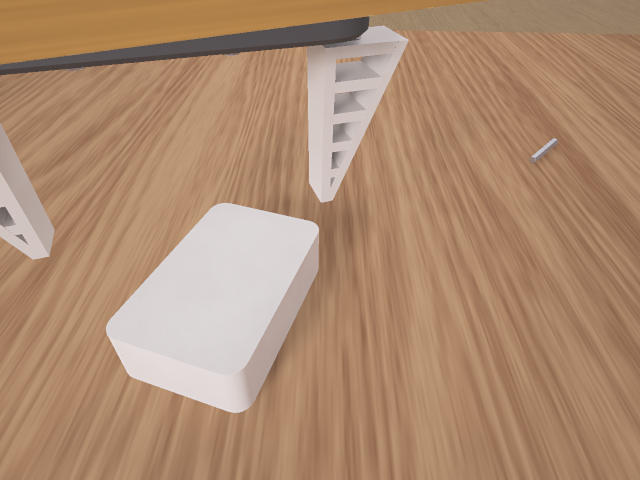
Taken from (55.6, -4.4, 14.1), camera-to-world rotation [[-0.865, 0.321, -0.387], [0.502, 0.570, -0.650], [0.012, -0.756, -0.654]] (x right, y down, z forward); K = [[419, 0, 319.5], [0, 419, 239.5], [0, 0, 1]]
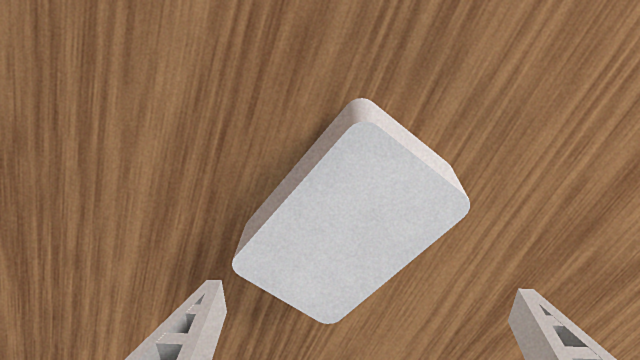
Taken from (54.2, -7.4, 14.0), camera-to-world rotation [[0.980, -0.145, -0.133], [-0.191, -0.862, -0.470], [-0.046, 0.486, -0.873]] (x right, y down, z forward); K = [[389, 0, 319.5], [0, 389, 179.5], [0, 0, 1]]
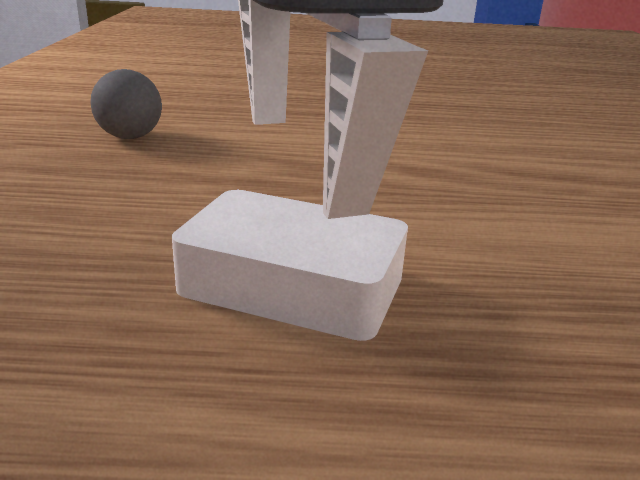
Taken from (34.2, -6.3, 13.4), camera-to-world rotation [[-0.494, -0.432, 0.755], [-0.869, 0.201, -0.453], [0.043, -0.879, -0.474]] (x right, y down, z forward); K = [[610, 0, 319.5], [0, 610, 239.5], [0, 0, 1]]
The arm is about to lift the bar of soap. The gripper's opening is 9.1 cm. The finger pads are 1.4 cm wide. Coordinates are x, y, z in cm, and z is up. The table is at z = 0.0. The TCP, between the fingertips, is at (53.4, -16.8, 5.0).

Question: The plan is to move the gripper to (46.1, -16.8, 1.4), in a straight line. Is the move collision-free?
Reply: No

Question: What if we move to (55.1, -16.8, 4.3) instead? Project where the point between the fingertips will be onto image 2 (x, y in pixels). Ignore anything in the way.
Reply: (416, 278)

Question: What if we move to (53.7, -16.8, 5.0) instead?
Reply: (374, 299)
